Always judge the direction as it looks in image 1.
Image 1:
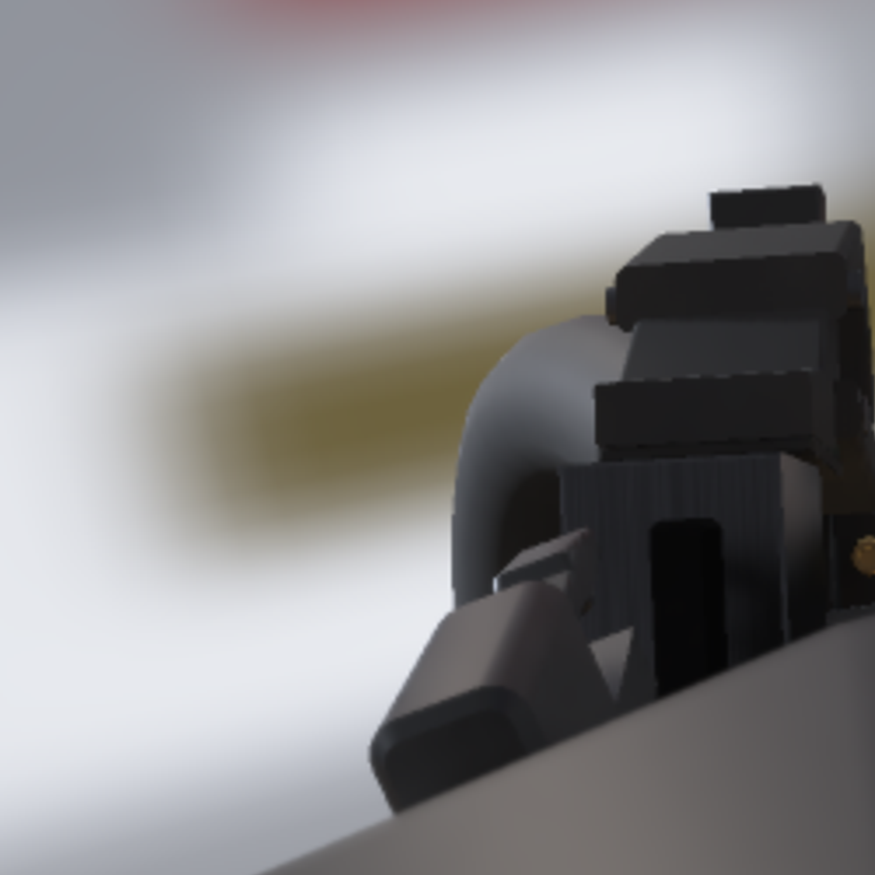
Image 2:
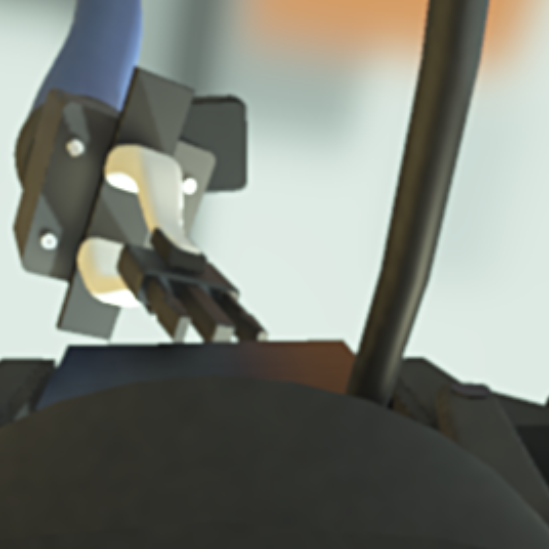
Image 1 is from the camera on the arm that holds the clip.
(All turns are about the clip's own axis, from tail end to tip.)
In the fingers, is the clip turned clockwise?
Yes
